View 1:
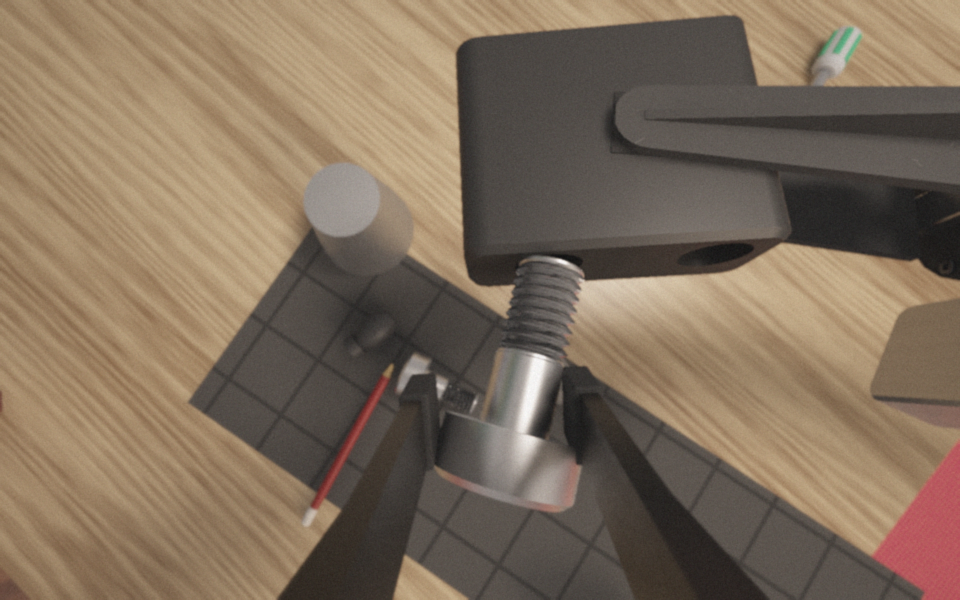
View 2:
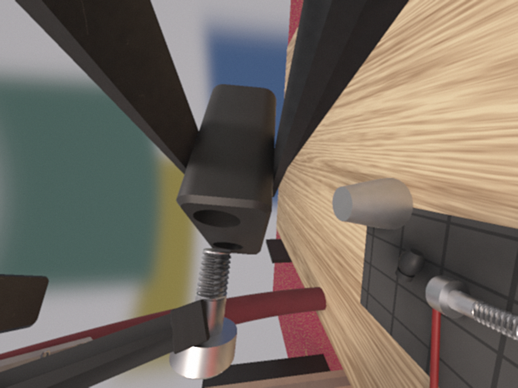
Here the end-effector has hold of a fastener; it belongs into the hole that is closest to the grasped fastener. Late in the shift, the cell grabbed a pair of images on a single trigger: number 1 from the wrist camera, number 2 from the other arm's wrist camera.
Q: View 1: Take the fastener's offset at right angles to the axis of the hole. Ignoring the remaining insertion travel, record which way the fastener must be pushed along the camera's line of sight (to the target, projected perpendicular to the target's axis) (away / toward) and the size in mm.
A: Away, 6 mm
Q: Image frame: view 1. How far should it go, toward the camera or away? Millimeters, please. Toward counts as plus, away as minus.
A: -6 mm
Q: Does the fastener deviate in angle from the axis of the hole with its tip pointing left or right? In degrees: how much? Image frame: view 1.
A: 17 degrees right
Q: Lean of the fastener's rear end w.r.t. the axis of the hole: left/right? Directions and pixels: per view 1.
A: left
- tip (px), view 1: (551,268)
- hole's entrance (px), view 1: (548,265)
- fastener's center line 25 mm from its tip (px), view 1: (532,350)
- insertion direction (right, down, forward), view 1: [-0.04, -0.97, 0.24]
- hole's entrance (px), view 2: (228,246)
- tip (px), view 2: (217,249)
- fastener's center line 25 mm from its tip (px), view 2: (212,290)
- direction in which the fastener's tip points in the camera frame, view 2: [0.10, -0.97, 0.20]
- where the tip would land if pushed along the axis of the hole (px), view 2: (218,245)
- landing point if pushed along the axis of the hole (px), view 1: (550,258)
